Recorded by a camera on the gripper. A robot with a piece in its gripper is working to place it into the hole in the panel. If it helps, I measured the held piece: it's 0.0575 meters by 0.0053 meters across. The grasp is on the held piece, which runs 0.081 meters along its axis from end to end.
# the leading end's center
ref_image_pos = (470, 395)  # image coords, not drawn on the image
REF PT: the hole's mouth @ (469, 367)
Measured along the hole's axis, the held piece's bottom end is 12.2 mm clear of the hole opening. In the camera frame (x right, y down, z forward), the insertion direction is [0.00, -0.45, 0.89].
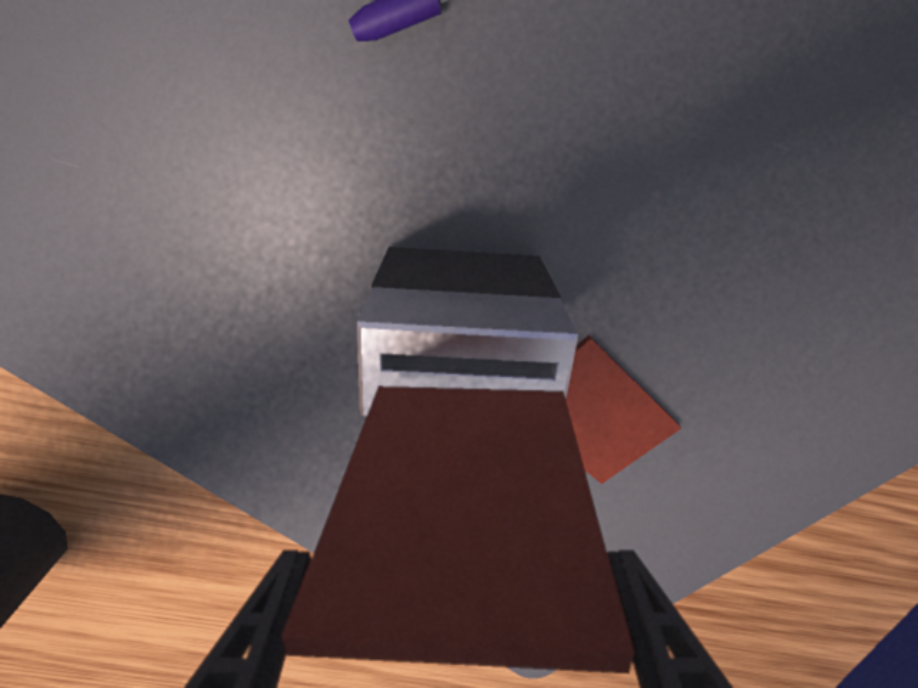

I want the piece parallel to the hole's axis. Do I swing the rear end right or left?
Right

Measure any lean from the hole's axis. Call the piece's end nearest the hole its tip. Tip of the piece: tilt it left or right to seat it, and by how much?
Left by 3.1°
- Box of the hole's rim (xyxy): [380, 354, 557, 380]

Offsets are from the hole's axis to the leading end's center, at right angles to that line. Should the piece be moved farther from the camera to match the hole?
No

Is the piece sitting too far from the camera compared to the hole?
Yes
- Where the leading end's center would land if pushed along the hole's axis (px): (469, 375)
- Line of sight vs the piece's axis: 31.8°
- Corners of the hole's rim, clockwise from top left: (380, 354), (557, 363), (554, 380), (380, 370)
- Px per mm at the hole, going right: 3.0
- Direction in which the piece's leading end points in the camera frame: [0.05, -0.44, 0.90]

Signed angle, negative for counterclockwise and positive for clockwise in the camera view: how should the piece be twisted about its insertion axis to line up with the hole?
3.7°

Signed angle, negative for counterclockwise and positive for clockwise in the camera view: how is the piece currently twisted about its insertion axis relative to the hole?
-3.7°

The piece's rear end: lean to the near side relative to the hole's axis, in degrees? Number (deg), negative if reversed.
+1.0
